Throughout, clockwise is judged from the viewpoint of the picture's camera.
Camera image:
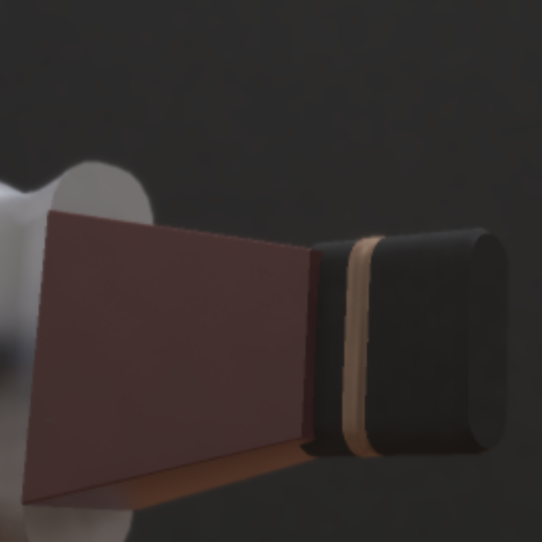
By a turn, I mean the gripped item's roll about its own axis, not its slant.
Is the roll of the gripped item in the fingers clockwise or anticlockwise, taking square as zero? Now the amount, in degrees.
4.9° clockwise
